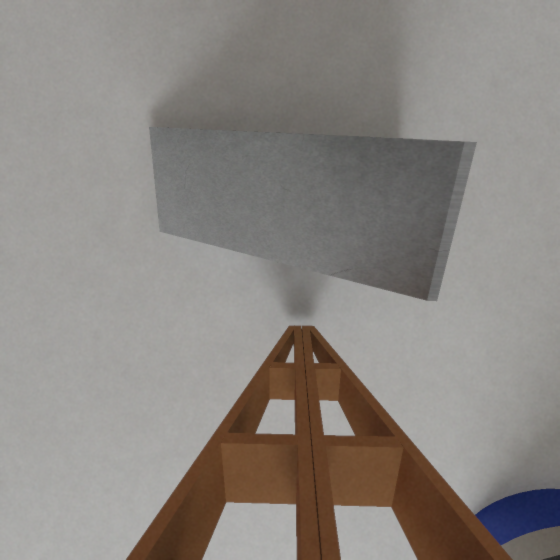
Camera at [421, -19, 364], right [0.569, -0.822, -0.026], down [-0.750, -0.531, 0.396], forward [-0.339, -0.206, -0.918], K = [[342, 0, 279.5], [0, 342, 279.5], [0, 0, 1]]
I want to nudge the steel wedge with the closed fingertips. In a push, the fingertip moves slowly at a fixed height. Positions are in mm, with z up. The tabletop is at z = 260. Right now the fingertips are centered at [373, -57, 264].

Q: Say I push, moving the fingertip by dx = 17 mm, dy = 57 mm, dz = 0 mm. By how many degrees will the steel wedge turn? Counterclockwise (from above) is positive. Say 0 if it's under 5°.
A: -21
